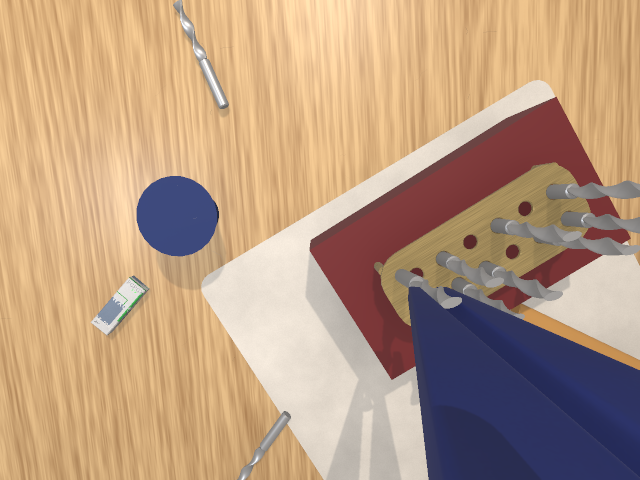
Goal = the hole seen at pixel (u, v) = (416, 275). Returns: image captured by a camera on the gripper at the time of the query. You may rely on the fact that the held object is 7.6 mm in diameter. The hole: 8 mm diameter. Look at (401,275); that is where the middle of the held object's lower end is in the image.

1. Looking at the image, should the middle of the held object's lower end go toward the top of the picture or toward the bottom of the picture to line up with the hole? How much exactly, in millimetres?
0 mm
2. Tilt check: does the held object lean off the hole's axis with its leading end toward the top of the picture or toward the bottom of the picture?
down
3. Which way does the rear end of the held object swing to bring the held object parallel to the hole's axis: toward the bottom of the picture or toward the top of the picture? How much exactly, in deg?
5° down
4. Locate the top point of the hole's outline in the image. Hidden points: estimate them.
(417,268)
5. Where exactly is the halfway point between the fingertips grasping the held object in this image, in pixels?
(427,292)
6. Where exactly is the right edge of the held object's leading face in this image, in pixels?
(407,275)
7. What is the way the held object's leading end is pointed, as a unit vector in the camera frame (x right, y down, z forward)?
[0.00, -0.02, 1.00]
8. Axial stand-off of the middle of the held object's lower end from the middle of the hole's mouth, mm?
0 mm
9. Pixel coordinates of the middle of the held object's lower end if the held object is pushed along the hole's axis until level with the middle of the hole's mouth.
(401,275)
